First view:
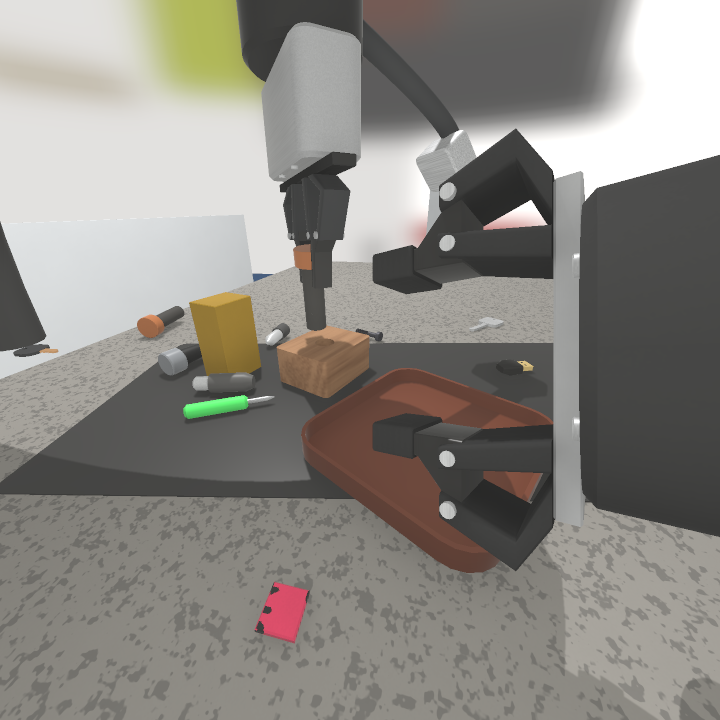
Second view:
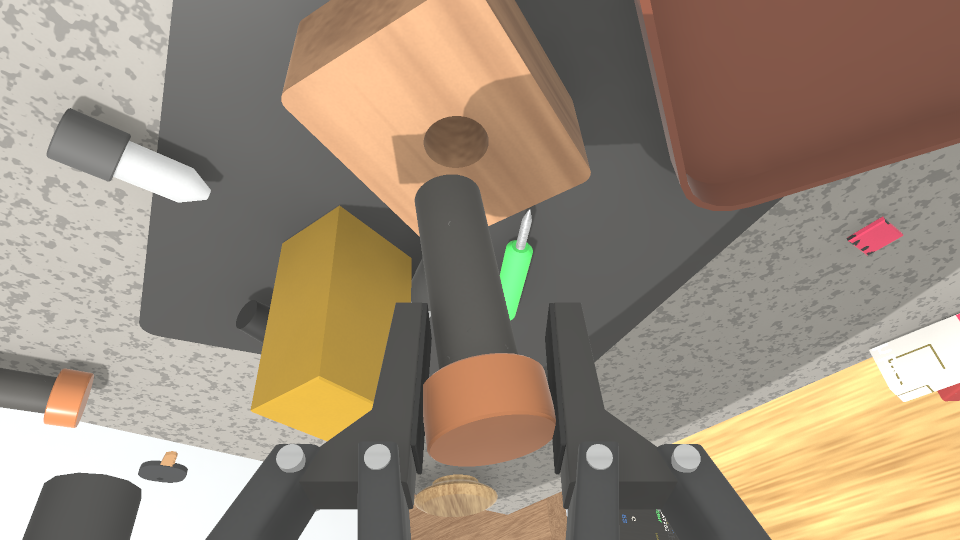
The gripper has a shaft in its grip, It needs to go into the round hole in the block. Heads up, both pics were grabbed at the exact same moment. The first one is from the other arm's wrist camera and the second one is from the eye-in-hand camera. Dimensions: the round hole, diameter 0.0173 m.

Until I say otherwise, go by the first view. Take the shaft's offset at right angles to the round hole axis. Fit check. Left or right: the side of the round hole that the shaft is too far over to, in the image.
Left
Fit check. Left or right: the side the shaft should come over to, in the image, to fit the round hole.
Right
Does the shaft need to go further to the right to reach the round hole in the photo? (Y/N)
Y
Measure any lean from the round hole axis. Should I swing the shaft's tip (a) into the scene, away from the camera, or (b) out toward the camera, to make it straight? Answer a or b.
b
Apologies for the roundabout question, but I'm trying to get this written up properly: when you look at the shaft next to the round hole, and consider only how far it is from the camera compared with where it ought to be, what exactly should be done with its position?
Move it closer to the camera
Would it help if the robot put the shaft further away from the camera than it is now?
No
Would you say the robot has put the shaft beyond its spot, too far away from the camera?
Yes
